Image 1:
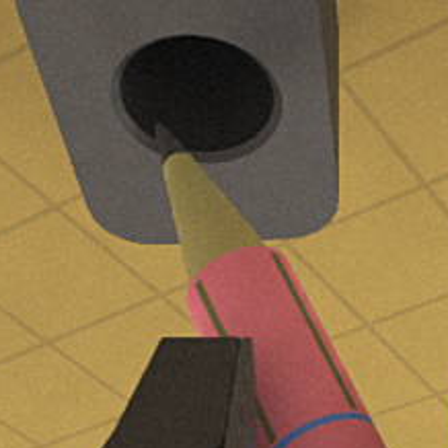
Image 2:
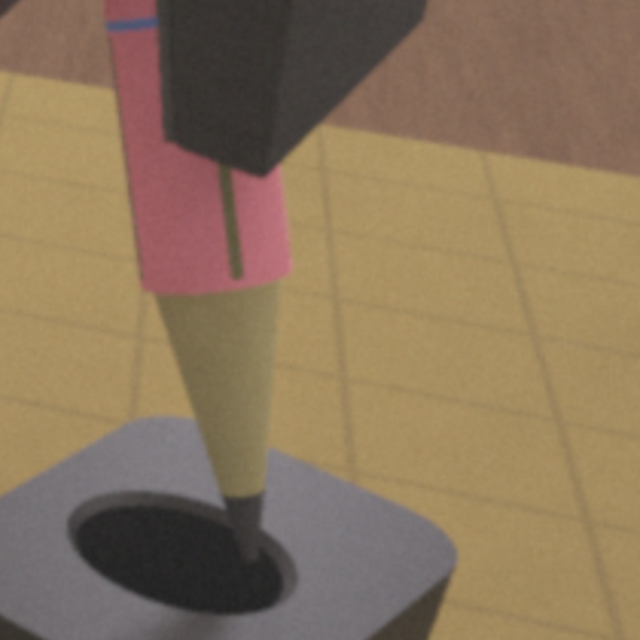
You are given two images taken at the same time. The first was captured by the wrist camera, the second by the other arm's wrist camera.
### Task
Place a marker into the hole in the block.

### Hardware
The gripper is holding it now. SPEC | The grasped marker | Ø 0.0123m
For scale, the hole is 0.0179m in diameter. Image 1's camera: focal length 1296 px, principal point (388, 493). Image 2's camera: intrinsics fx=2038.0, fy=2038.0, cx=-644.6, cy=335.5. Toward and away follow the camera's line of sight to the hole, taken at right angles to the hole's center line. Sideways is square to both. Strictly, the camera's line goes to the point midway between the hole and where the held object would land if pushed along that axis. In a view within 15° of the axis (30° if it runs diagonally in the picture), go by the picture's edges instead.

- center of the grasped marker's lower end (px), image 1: (159, 127)
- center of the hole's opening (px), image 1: (196, 102)
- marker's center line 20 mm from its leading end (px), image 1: (219, 248)
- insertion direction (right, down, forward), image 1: [-0.02, -0.87, 0.50]
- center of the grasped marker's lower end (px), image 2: (250, 559)
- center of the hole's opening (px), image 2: (180, 550)
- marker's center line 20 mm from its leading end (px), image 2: (223, 342)
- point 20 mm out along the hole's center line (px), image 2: (236, 355)
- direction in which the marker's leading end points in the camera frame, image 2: [0.19, 0.97, 0.16]
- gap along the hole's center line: 0.4 mm
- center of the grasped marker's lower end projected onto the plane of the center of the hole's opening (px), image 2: (249, 562)
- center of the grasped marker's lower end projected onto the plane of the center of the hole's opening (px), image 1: (159, 124)
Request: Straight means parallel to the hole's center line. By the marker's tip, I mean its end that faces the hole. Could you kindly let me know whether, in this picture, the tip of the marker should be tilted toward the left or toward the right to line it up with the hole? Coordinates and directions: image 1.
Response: The tip should be tilted toward the right.
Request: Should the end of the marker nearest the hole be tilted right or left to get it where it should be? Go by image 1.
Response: right
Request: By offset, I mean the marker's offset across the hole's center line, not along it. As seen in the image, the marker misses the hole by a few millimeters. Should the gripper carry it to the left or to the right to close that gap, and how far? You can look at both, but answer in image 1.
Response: To the right, 4.0 mm
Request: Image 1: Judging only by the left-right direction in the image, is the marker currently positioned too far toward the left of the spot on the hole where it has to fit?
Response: Yes
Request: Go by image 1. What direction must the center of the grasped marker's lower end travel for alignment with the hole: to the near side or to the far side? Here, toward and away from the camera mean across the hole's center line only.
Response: near side
